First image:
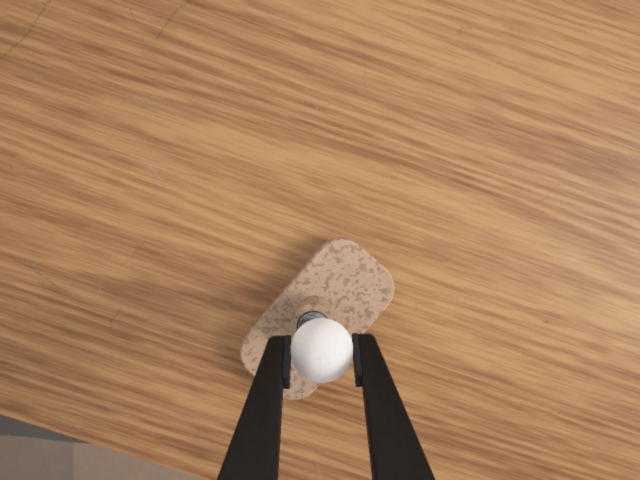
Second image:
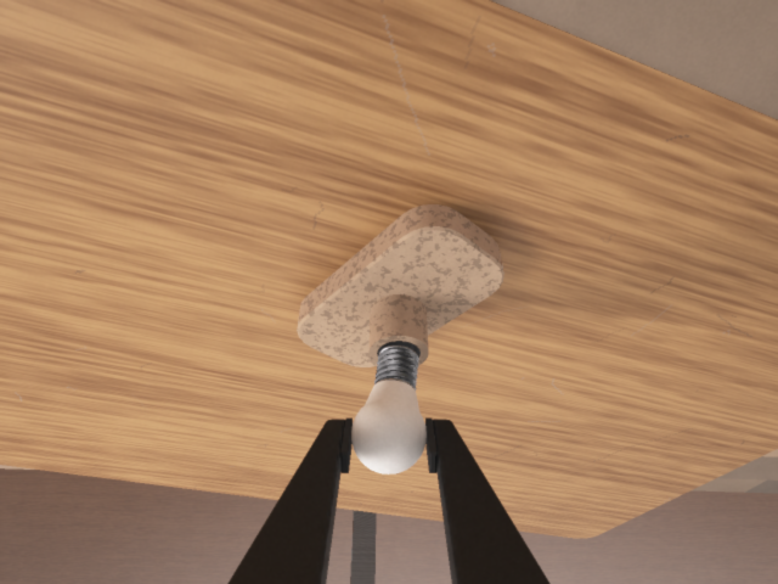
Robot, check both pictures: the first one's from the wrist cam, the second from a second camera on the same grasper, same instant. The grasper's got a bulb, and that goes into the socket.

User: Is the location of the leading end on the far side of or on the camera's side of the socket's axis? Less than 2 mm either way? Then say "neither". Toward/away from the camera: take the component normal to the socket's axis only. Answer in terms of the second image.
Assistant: neither
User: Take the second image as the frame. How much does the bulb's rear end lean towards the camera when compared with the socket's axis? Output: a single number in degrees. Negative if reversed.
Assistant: 1
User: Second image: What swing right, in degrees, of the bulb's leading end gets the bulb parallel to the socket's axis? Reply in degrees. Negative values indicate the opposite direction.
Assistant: -7
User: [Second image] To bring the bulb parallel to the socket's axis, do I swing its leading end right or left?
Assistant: Left
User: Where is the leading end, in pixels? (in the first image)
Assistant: (313, 327)
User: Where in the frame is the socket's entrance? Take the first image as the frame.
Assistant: (313, 327)
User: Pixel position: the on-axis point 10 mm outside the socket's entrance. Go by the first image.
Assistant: (313, 335)
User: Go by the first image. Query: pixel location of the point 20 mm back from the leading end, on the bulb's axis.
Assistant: (320, 345)
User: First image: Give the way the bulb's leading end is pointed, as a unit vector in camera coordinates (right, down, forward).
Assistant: [-0.12, -0.09, 0.99]
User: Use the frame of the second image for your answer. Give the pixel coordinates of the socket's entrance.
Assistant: (398, 353)
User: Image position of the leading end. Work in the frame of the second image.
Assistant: (398, 356)
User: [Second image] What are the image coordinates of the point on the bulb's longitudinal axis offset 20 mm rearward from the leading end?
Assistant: (391, 418)
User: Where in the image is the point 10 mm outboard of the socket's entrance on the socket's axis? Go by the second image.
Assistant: (399, 383)
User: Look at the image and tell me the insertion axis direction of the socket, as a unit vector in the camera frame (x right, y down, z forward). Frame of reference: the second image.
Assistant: [0.00, -0.75, 0.66]
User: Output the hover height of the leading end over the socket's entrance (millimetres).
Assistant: 0.8
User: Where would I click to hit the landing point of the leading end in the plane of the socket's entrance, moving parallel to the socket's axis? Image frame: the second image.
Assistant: (398, 354)
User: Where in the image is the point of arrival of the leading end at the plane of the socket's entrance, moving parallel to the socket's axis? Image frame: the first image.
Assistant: (313, 326)
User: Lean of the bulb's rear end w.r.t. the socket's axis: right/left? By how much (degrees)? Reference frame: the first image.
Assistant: 7 degrees right
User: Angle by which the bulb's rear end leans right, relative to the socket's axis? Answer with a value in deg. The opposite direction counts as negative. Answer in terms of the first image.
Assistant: 7
